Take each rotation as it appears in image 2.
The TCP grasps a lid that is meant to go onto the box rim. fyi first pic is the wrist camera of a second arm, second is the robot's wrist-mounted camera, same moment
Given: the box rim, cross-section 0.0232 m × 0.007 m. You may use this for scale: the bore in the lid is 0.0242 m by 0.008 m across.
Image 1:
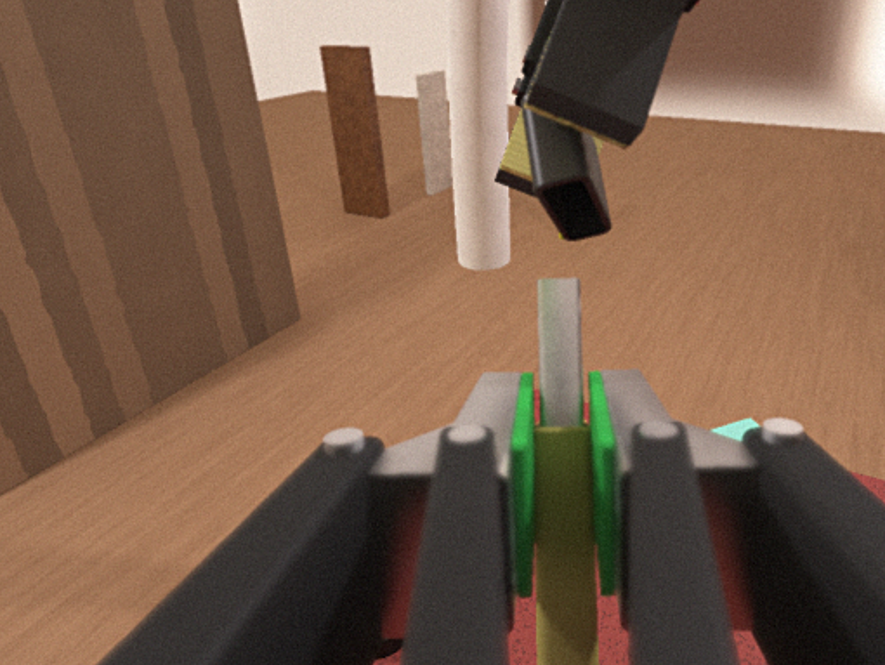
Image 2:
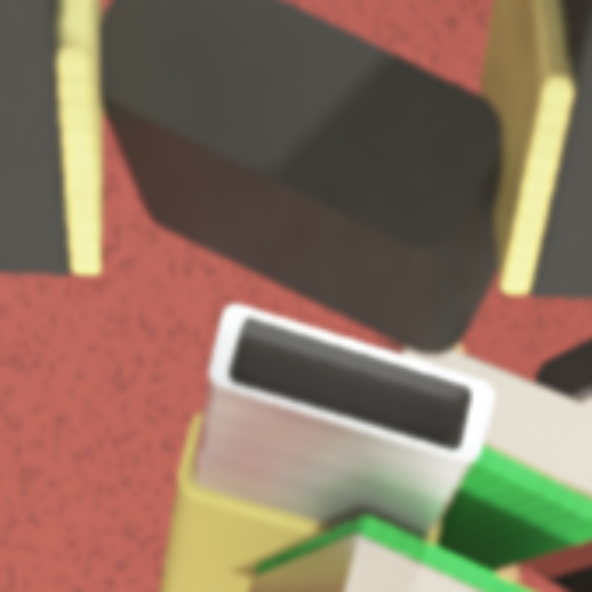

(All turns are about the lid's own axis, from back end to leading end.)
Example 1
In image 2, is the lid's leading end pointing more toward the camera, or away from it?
away
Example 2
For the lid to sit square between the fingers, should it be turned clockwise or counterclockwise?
counterclockwise
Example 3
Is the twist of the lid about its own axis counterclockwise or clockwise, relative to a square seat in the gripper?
clockwise
